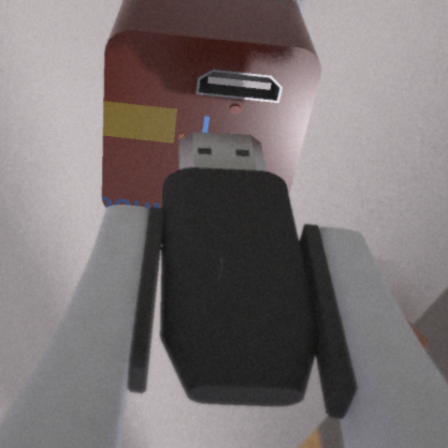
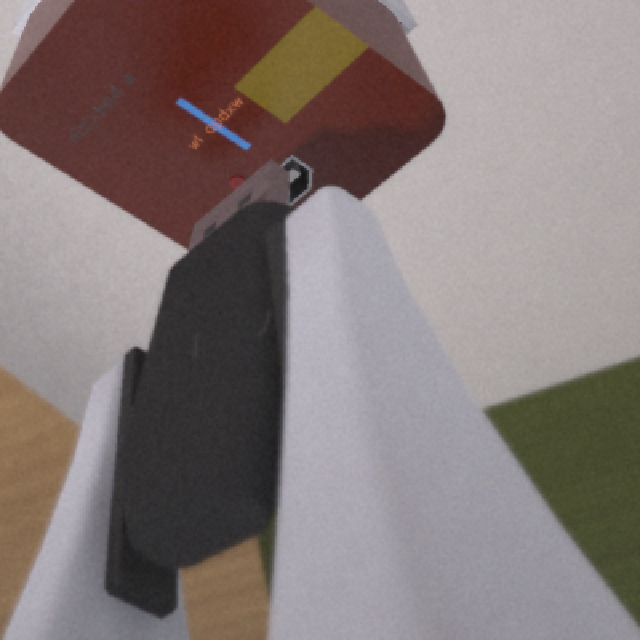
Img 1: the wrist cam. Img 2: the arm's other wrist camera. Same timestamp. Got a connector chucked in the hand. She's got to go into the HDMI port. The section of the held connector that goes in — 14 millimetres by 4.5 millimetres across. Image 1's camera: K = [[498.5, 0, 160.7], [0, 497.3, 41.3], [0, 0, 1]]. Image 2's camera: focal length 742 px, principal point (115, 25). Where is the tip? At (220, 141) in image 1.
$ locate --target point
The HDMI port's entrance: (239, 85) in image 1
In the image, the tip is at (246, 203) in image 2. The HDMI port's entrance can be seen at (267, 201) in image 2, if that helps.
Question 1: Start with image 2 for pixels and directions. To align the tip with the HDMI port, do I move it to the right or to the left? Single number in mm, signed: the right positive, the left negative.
2.6
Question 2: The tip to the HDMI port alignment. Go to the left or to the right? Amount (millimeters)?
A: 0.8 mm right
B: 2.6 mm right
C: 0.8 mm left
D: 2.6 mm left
B
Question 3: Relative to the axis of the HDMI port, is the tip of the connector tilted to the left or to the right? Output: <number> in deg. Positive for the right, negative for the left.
9
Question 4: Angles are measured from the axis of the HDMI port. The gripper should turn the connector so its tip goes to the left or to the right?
So the tip goes to the left.
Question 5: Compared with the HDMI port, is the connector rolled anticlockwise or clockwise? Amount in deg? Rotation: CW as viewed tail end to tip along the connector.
Anticlockwise, 1°
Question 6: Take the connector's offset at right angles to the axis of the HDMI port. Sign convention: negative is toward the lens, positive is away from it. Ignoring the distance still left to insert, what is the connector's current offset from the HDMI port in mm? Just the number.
-6.8
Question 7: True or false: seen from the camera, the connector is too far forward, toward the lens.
True
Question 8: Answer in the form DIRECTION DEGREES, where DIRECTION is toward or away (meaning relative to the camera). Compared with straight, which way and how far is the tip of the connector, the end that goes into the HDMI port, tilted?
away 3
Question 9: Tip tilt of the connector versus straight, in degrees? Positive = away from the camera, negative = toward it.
+3°
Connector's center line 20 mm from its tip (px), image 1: (230, 250)
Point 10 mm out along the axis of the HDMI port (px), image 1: (242, 119)
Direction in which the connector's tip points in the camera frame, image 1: [0.02, -0.61, 0.79]
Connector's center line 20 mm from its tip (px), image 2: (224, 339)
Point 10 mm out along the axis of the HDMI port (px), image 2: (275, 258)
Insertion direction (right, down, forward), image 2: [0.09, -0.47, 0.88]
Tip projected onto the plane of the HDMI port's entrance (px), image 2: (242, 161)
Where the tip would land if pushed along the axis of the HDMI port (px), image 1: (219, 114)
